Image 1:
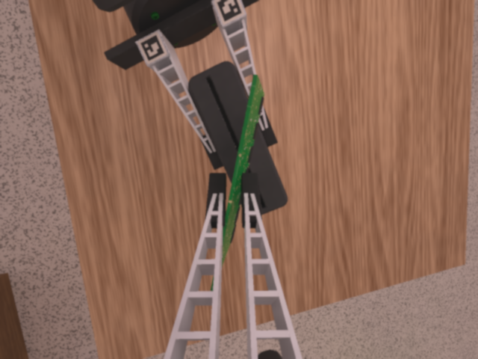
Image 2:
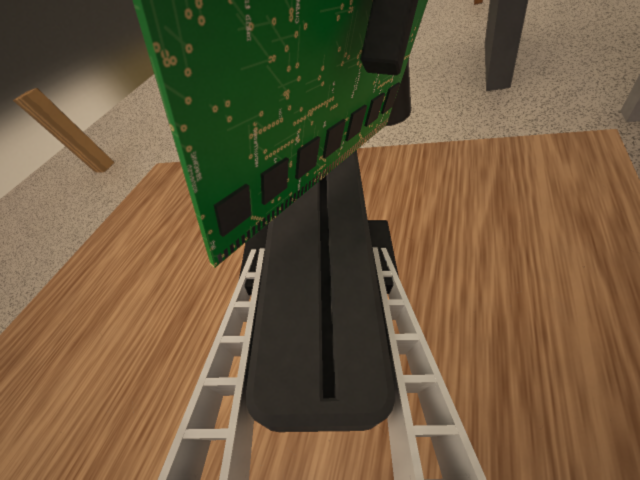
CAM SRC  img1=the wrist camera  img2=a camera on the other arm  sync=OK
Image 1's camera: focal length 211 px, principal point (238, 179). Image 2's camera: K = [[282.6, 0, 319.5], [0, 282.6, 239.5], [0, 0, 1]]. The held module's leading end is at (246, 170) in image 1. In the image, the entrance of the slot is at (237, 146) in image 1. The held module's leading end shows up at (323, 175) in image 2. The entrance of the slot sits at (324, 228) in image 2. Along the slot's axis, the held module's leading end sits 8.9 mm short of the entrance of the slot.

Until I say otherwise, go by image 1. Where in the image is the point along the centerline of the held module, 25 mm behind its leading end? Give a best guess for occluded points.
(241, 179)
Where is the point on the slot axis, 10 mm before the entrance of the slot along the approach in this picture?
(236, 147)
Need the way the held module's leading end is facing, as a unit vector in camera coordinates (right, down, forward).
[0.16, -0.27, 0.95]
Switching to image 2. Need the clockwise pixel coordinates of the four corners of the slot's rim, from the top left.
(318, 145), (325, 144), (335, 390), (322, 391)
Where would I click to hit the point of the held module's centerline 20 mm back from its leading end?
(333, 121)
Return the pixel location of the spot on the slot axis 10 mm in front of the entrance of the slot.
(324, 208)
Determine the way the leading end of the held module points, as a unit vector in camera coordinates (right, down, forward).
[-0.13, 0.63, 0.77]
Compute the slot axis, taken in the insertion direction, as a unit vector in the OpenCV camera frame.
[0.00, 0.62, 0.79]
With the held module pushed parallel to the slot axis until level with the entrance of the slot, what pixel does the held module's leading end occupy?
(323, 194)
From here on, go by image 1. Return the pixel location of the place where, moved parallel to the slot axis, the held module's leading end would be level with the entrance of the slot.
(246, 168)
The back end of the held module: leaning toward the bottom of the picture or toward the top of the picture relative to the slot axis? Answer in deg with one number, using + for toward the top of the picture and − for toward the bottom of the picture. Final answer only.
-4
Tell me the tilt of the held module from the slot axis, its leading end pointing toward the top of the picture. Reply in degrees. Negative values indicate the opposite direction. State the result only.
4
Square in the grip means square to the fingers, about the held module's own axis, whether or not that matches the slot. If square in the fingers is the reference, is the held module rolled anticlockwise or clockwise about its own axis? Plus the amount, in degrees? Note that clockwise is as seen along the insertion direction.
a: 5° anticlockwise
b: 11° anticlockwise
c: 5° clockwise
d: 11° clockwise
d
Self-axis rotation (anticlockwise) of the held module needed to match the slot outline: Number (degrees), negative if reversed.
35
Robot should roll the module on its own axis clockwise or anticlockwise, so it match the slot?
anticlockwise
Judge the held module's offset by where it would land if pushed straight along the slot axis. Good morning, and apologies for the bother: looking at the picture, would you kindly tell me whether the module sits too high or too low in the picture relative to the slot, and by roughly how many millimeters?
Too low, by 16 mm
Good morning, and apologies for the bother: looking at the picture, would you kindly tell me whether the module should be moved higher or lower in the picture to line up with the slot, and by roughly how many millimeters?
Higher, by 16 mm
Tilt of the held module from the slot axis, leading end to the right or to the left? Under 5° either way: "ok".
Right
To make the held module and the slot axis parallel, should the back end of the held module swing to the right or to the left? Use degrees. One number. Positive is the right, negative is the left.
7
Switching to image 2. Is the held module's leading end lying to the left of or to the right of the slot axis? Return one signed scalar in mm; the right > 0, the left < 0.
0
